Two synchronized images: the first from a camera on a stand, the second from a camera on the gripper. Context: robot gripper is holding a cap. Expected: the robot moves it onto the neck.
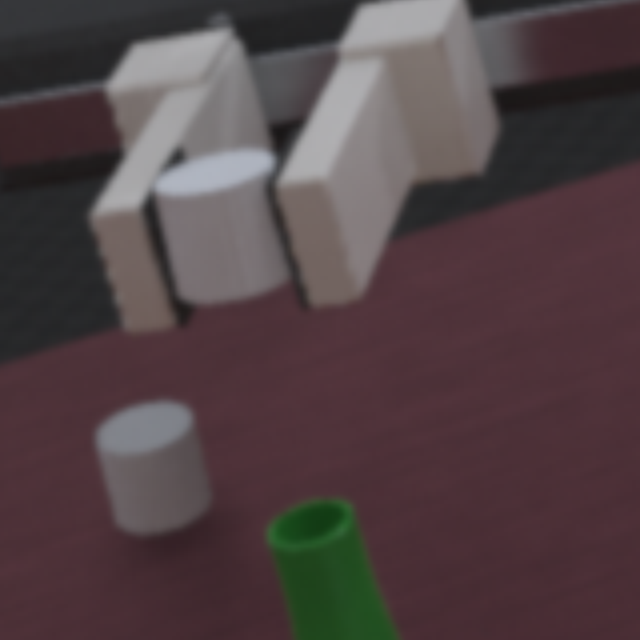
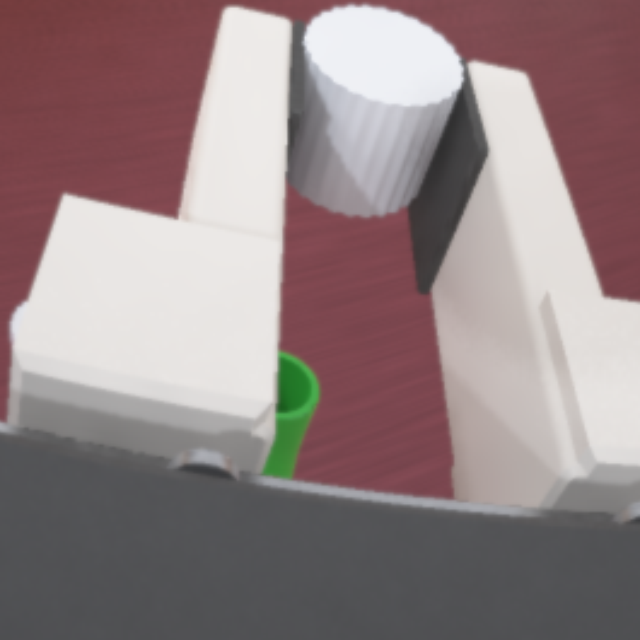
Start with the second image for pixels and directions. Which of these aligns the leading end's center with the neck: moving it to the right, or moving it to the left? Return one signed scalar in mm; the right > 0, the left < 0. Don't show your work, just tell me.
0.2

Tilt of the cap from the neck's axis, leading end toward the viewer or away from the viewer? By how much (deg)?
6° away
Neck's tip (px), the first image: (310, 522)
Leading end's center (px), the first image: (238, 278)
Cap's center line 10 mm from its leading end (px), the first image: (225, 222)
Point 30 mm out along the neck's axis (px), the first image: (264, 367)
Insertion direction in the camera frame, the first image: [0.25, 0.93, 0.26]
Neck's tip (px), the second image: (274, 383)
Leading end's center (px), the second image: (348, 162)
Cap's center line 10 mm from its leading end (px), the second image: (367, 107)
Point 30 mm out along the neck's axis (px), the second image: (319, 252)
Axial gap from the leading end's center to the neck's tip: 46.8 mm
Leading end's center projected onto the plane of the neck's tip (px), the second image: (273, 382)
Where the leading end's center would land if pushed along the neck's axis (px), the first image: (311, 522)

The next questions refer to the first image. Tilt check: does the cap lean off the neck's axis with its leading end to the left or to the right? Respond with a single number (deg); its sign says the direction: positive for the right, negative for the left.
-3

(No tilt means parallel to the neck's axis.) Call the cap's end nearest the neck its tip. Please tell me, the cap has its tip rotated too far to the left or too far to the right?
Too far to the left.
